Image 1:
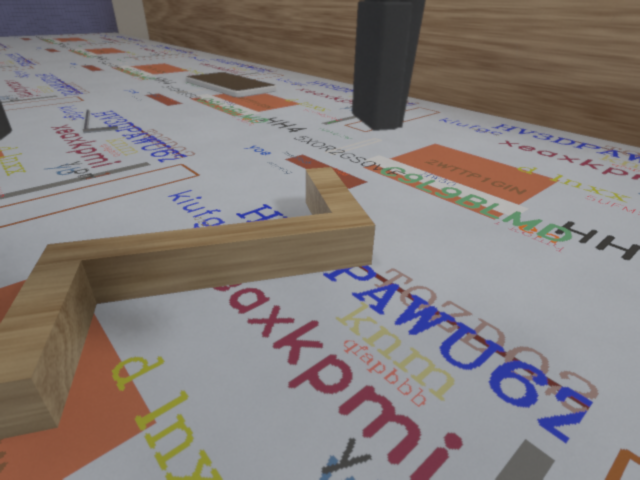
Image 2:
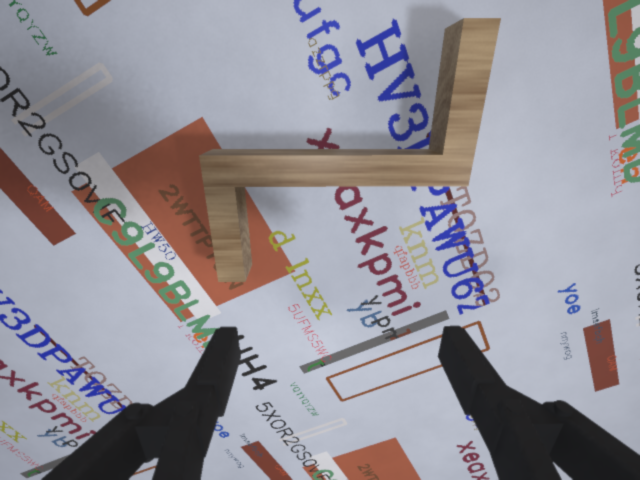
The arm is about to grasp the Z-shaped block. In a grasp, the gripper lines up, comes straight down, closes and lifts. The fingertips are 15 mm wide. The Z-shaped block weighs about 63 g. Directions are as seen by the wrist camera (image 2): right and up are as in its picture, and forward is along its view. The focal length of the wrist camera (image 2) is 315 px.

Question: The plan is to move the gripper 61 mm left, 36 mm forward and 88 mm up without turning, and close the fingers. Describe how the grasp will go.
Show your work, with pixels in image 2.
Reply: Open fingertips: (143, 157) and (302, 158)
Their height above the table: 19 mm
Way in: a finger hits the Z-shaped block at (315, 155).
Answer: A finger hits the Z-shaped block on the way in.

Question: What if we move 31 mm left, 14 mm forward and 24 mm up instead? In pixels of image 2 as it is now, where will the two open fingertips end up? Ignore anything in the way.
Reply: (180, 282) and (363, 282)

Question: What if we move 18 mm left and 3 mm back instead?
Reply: (195, 344) and (400, 343)

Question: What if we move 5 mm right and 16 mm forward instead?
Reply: (258, 331) and (438, 331)

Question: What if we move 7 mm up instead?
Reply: (239, 327) and (440, 326)

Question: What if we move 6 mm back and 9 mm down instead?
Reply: (235, 368) and (445, 367)

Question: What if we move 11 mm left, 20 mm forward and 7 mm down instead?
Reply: (227, 343) and (401, 343)

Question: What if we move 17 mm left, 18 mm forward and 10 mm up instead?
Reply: (214, 309) and (391, 309)

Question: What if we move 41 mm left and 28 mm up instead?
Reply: (144, 277) and (345, 277)
